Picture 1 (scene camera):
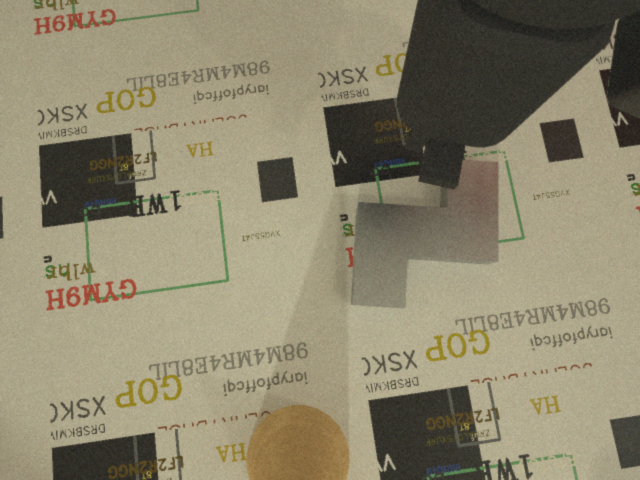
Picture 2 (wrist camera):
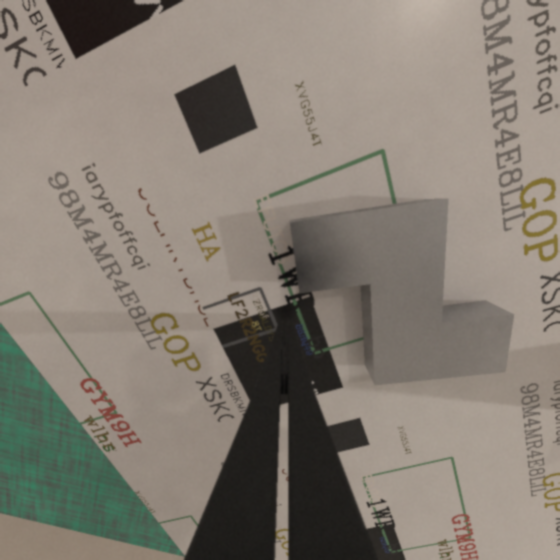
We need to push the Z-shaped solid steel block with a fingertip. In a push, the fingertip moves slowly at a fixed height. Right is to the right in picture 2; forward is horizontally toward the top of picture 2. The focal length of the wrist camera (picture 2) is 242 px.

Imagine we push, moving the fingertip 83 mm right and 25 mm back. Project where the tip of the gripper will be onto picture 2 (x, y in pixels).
(455, 379)

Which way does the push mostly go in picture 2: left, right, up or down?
right

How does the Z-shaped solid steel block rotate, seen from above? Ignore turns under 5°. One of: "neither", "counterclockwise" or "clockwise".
counterclockwise

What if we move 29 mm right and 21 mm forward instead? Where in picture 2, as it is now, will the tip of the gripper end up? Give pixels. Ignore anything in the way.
(352, 288)

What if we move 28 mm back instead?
(284, 381)
